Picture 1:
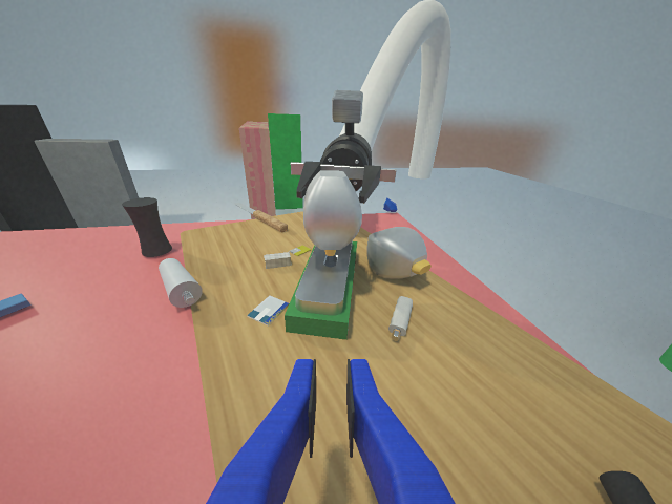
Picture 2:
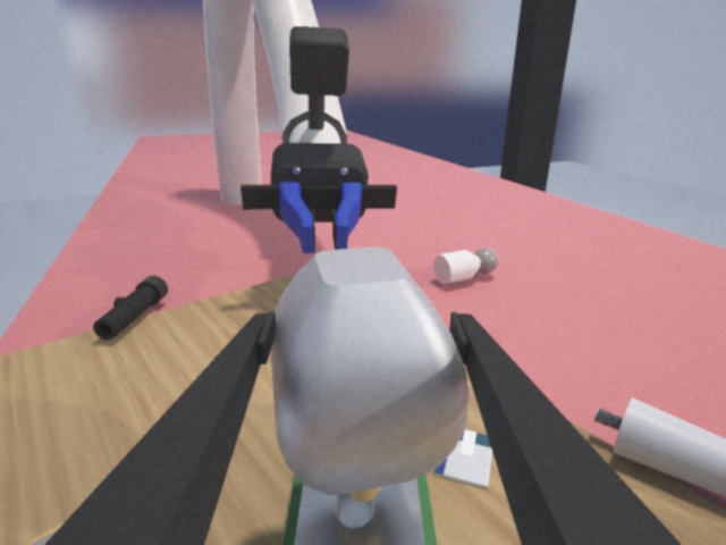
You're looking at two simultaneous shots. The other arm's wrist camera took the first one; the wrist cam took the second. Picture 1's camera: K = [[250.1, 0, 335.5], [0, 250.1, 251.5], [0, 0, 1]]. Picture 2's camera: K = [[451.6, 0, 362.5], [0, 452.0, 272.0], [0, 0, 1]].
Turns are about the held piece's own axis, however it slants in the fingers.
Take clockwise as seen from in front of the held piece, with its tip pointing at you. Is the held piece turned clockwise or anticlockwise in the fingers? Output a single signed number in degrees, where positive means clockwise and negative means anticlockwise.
12
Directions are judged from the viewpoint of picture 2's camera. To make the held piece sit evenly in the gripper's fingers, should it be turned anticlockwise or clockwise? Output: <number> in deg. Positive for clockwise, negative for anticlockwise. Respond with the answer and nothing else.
12
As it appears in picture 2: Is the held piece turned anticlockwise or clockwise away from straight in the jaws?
anticlockwise
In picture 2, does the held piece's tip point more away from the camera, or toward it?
away
